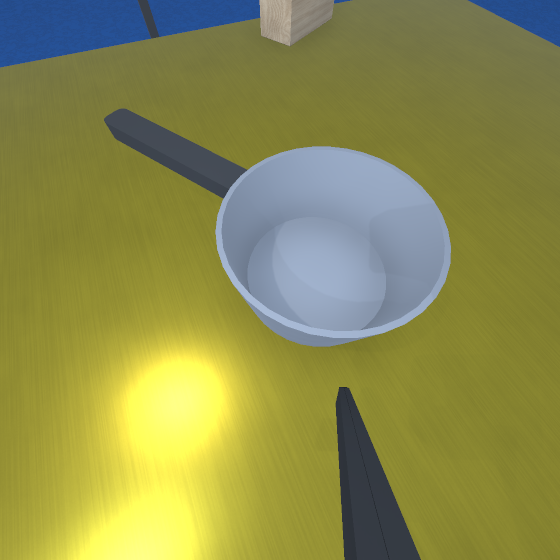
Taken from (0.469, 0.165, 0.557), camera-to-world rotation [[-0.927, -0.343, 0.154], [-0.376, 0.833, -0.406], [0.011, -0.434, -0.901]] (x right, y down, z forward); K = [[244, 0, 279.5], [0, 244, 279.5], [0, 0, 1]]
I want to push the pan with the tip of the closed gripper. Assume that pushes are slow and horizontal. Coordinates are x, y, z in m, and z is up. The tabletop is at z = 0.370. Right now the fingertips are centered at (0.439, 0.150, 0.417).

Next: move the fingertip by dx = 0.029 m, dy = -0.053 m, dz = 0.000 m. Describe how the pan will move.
It slides along with almost no turn.
